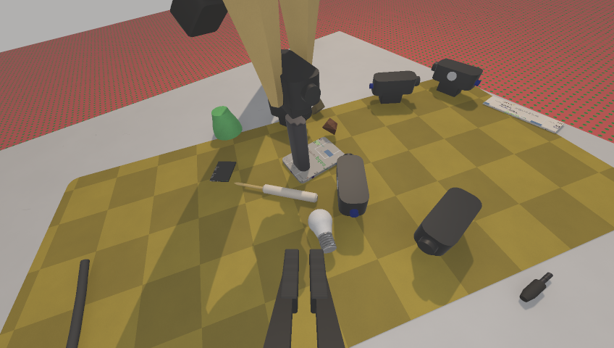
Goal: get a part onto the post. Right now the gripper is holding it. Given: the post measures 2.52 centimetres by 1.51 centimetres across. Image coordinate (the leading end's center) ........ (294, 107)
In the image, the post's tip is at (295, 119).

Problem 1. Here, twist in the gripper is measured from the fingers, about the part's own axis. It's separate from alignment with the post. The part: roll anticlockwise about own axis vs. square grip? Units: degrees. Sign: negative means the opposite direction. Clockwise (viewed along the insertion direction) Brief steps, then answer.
Across its leading end, its midline runs from (284, 111) to (303, 103)
Square in the fingers, that would run from (288, 113) to (300, 101)
So it's rolled about 30° clockwise
So: -30

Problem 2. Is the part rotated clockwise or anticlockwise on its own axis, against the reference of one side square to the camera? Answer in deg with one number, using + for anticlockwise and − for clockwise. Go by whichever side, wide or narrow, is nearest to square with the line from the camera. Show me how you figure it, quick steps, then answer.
Across its leading end, its midline runs from (284, 111) to (303, 103)
Square to the camera, that would run from (283, 108) to (305, 105)
So it's rolled about 24° anticlockwise
So: 24

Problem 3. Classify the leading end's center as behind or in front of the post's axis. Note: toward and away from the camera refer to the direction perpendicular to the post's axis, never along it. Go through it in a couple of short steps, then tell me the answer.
Leading end at (294, 107), post at (295, 119)
Gap along the axis ≈ 18.6 mm
Pushed straight on, it lands at (296, 124)
Its miss has a component of 5.2 px toward the viewer
Scale that way ≈ 0.64 px/mm
Offset = 5.2 / 0.64 = 8.1 mm
So: in front

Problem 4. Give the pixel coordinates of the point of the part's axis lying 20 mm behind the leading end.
(291, 86)

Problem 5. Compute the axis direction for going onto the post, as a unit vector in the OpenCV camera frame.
[0.09, 0.63, 0.77]

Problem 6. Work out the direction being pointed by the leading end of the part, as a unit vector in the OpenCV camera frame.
[0.09, 0.63, 0.77]

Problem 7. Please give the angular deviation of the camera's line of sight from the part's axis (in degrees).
56
